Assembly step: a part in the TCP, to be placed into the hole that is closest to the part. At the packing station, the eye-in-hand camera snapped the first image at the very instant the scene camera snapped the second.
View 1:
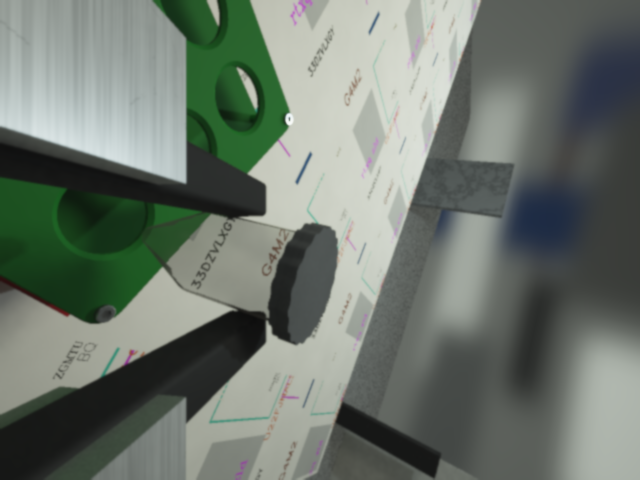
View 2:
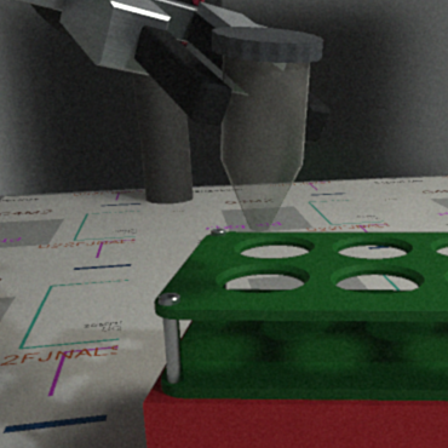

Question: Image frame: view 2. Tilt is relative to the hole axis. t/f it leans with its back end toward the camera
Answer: true
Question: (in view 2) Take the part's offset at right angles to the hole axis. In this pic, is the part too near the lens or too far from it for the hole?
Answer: Too near
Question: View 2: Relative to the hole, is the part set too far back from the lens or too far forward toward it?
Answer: Too far forward toward the lens, 5 mm.
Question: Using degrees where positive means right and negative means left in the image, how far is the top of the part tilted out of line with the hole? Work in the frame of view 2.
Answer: 4°
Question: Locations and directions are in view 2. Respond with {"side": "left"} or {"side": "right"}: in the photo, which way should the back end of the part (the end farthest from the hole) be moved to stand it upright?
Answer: {"side": "left"}
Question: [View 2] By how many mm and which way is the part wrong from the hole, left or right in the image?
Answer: 1 mm left
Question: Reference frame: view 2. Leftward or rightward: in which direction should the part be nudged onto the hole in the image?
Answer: Rightward
